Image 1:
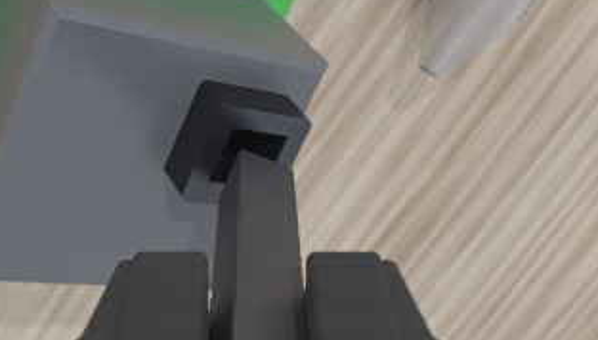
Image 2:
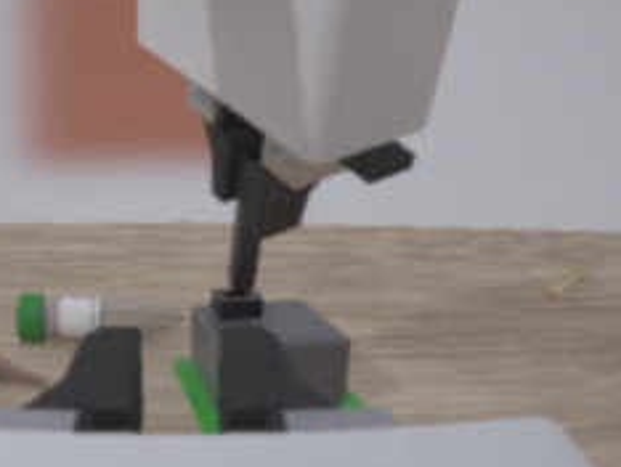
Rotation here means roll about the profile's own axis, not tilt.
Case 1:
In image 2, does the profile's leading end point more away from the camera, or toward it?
away
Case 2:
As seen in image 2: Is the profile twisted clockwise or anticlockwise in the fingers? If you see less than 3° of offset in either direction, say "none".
clockwise
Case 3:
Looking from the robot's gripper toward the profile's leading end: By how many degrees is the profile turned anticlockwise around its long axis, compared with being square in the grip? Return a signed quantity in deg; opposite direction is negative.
-23
